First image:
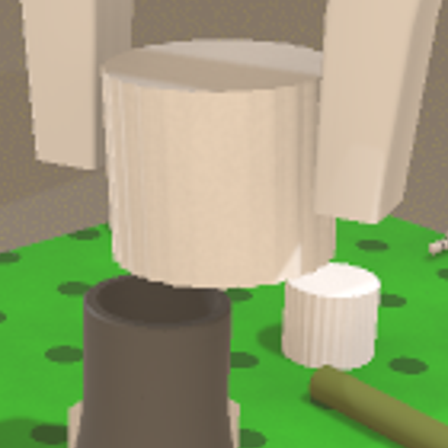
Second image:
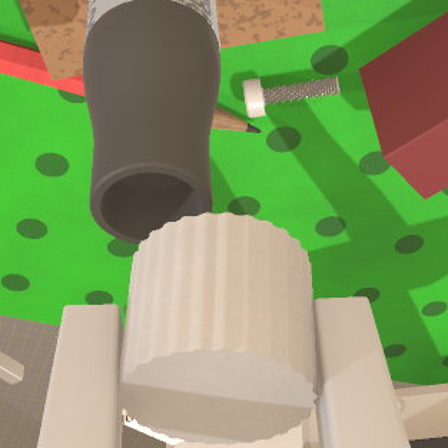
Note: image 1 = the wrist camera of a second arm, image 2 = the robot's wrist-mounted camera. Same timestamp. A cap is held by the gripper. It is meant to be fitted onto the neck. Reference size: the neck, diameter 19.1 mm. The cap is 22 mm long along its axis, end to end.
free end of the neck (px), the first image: [158, 299]
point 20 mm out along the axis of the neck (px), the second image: [149, 314]
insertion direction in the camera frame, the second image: [0.01, -0.74, 0.67]

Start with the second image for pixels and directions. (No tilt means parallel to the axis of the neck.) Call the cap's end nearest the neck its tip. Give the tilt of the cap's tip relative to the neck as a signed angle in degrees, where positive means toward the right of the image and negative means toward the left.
+4.2°
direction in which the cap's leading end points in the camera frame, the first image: [0.00, 0.88, 0.48]
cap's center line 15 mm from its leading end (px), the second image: [218, 357]

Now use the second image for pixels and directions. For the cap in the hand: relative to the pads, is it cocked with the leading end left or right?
right
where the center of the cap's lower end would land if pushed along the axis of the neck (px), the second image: [218, 222]
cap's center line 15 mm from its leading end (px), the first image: [221, 126]
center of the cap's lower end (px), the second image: [221, 272]
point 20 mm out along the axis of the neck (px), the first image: [161, 145]
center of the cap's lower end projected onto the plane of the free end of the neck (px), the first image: [221, 325]
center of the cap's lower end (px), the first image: [224, 250]
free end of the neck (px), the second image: [150, 208]

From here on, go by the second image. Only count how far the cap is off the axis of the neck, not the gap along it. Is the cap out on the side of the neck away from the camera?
Yes
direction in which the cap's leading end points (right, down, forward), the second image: [0.09, -0.74, 0.66]
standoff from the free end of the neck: 10 mm
